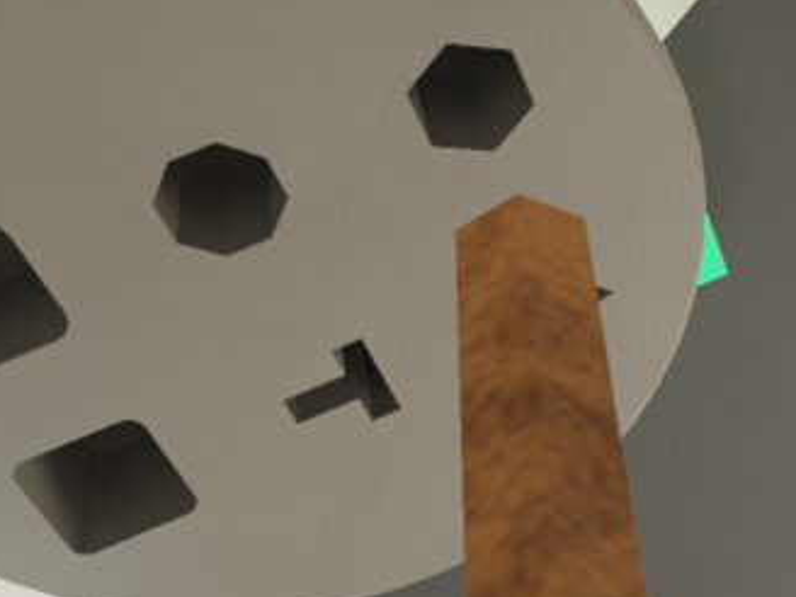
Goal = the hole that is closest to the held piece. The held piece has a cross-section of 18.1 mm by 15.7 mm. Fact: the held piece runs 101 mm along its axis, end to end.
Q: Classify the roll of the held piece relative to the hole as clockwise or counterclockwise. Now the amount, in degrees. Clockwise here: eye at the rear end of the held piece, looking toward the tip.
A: clockwise, 16°
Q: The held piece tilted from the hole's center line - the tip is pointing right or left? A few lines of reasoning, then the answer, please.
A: Tip at (523, 254)
50 mm back along its center line: (552, 564)
If it were straight, that would be at (612, 526)
The difference has a component of 69.1 px left
At about 10.77 px/mm, that's 69.1 / 10.77 = 6.4 mm
Its rear end leans asin(6.4 / 50) = 7° that way, so its tip points right
Answer: right
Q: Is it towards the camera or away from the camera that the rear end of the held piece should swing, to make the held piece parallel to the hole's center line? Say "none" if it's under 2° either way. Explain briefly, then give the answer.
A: If it were straight, the held piece would be seen about 32° from end-on
It's seen about 36° from end-on
Its rear end leans 36 - 32 = 4° away from the camera, so its tip points towards the camera
Answer: towards
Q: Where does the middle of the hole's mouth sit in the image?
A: (471, 98)
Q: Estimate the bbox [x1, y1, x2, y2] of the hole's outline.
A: [409, 43, 532, 151]
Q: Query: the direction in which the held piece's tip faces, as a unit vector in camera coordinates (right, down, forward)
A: [-0.14, -0.58, 0.80]
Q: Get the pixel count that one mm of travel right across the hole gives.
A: 6.7
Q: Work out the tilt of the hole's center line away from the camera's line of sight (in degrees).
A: 26°
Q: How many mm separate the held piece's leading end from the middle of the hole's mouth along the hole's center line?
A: 45.8 mm
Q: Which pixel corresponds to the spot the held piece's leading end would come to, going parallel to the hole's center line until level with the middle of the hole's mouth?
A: (472, 99)
